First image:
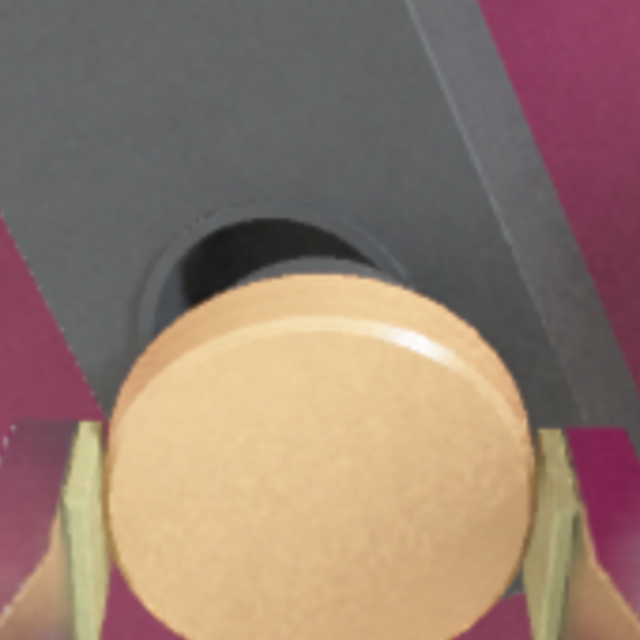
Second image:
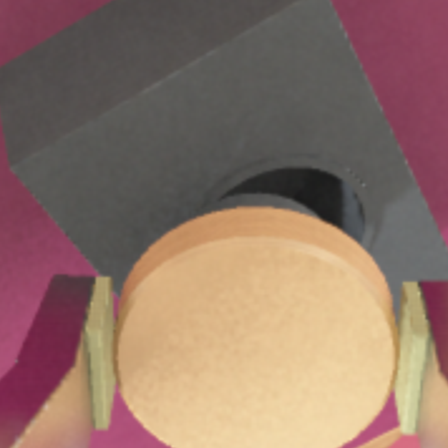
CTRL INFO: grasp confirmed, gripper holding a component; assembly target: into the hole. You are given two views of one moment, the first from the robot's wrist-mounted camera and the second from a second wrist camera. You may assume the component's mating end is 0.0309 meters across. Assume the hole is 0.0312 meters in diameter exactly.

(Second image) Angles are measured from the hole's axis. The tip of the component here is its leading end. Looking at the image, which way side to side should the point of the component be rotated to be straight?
Left

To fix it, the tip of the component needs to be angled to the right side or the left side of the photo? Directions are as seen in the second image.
It needs to be angled to the left side.

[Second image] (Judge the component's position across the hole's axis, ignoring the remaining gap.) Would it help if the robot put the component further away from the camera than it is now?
Yes

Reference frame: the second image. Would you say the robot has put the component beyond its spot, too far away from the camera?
No

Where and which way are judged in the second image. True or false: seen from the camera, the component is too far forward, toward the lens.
True

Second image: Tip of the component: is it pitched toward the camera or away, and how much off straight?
Away, 13°

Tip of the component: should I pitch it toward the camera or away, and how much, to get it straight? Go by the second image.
Toward, 13°

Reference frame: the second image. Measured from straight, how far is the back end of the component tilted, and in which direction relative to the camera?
13°, toward the camera

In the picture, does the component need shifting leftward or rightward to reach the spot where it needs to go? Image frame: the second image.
It needs shifting rightward.
